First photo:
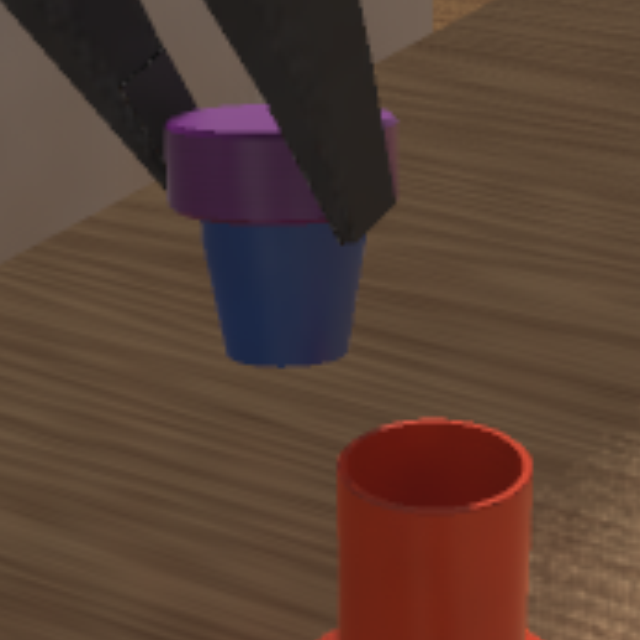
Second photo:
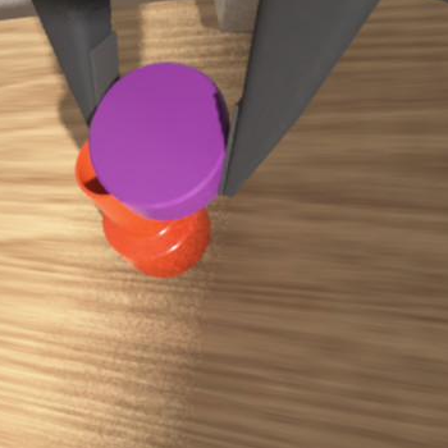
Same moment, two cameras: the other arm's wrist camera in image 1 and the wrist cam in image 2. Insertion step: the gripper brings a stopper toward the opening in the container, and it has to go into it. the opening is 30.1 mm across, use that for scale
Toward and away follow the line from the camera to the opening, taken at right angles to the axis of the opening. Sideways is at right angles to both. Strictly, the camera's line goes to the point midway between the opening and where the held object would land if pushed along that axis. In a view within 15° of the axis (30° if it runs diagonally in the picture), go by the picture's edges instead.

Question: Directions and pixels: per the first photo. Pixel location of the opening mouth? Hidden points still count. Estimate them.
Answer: (434, 463)
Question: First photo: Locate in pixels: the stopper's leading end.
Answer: (287, 351)
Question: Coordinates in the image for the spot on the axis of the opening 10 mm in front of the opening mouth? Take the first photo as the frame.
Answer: (435, 410)
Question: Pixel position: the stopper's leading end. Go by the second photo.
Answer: (185, 184)
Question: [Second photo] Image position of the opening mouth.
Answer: (110, 161)
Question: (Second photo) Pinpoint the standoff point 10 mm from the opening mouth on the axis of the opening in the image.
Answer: (99, 147)
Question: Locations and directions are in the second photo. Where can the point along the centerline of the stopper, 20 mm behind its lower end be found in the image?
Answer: (173, 163)
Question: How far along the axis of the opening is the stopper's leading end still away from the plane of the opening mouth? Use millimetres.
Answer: 6.9 mm
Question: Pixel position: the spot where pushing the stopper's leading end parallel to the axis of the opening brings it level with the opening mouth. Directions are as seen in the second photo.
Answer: (189, 193)
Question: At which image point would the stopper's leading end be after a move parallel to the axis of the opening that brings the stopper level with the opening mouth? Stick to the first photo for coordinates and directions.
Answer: (288, 385)
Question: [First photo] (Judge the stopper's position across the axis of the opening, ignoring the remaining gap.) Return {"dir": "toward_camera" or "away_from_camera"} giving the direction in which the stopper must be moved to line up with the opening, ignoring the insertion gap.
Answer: {"dir": "toward_camera"}
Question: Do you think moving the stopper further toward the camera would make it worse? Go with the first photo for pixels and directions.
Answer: No
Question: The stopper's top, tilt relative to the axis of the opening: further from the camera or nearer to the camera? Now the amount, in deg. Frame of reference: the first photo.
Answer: Further, 11°
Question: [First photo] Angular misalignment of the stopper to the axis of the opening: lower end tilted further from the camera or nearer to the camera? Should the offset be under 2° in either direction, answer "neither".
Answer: Nearer
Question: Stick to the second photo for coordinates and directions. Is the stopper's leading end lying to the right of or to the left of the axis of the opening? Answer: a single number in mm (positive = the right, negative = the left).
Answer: 19.1
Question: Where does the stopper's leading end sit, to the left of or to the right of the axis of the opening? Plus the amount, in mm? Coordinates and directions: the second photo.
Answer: Right, 19.1 mm
